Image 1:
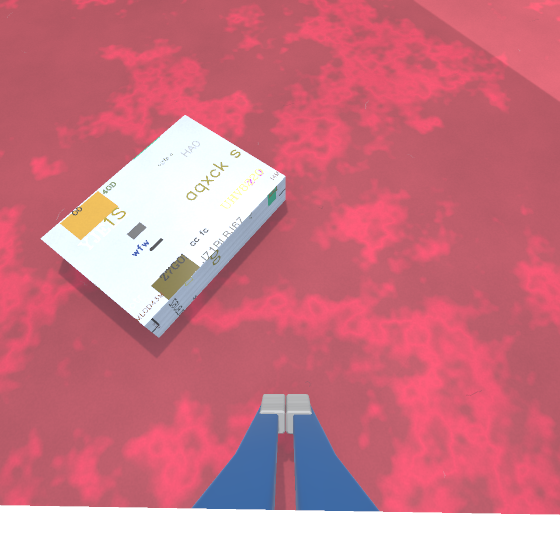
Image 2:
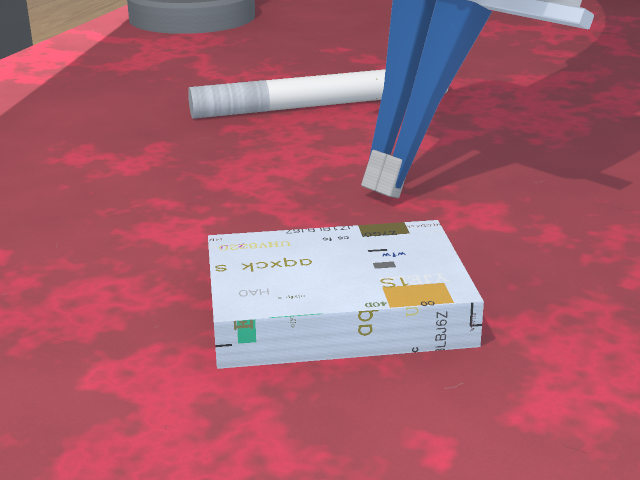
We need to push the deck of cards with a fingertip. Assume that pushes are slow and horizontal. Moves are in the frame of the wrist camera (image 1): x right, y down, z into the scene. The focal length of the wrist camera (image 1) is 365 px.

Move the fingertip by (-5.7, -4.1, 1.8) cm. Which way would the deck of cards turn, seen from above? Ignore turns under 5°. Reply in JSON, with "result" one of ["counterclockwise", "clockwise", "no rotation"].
{"result": "clockwise"}

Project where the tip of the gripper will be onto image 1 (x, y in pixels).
(147, 290)

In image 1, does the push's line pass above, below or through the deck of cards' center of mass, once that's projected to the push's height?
Below it
